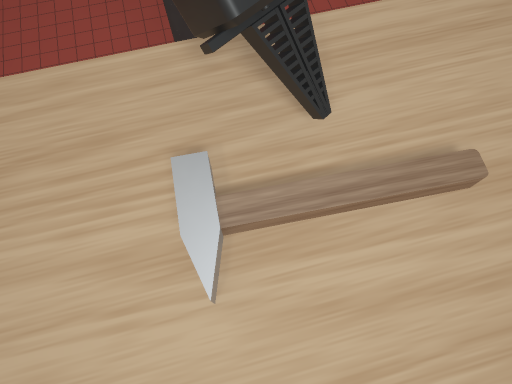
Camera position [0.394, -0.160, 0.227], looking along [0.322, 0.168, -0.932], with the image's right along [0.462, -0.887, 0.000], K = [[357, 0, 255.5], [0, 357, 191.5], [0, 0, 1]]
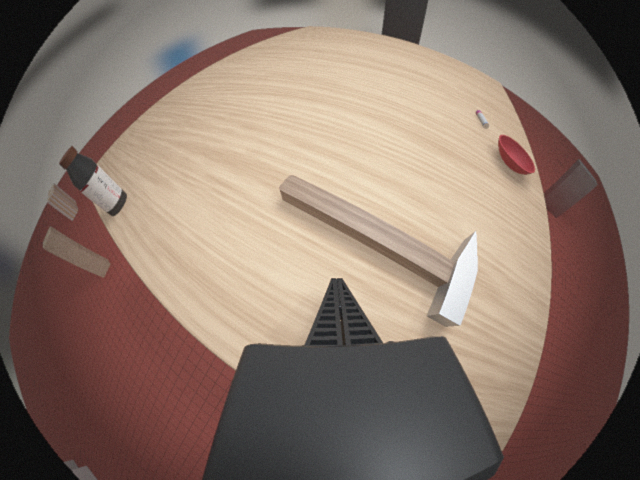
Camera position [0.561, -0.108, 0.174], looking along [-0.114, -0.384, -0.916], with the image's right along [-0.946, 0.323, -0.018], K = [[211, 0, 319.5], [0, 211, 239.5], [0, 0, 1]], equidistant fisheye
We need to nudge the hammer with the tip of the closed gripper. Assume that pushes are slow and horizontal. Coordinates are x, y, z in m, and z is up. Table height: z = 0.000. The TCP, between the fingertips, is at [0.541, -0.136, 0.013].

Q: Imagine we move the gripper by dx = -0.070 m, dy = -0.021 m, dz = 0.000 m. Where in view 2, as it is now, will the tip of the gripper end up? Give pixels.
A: [402, 234]

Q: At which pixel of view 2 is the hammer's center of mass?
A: [447, 277]

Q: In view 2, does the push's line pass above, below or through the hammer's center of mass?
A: Above it

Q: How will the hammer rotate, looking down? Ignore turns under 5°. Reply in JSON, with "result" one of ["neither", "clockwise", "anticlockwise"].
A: {"result": "clockwise"}
